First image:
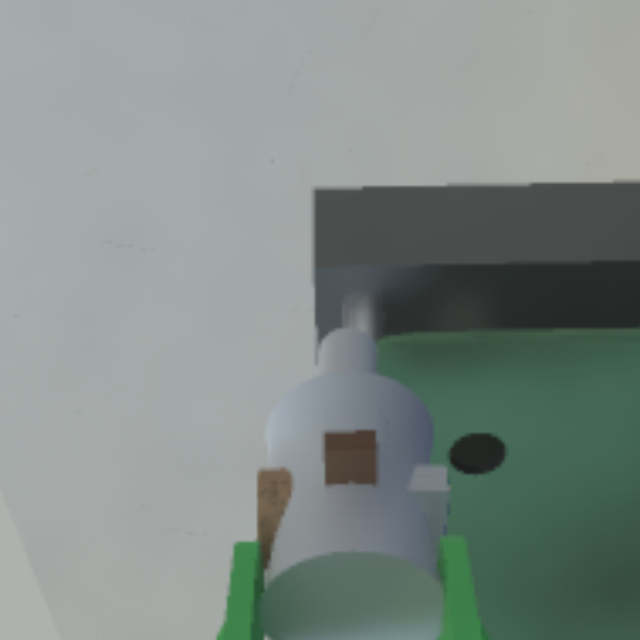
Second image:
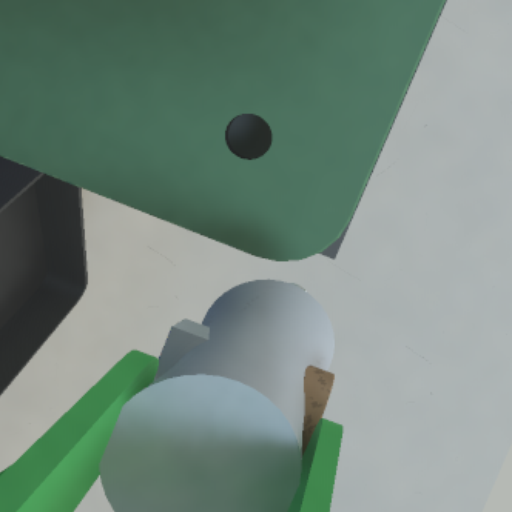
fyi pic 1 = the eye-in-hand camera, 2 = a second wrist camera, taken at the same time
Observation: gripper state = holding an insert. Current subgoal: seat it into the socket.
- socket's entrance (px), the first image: (477, 454)
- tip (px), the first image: (348, 350)
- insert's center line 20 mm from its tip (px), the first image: (350, 482)
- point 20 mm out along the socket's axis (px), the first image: (491, 578)
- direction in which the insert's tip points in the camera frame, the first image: [-0.01, -0.79, 0.62]
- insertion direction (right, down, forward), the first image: [-0.01, -0.79, 0.62]
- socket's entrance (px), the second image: (248, 136)
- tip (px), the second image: (289, 301)
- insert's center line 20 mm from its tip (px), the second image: (253, 369)
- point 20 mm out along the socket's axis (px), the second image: (200, 152)
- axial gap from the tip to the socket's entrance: 5 mm
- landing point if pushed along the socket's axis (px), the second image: (295, 290)
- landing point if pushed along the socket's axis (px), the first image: (347, 323)
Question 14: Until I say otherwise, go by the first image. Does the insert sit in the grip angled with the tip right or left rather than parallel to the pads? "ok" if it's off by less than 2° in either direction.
ok
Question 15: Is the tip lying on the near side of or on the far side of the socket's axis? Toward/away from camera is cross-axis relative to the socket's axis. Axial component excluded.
near side
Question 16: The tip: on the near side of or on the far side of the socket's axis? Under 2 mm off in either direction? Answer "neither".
near side
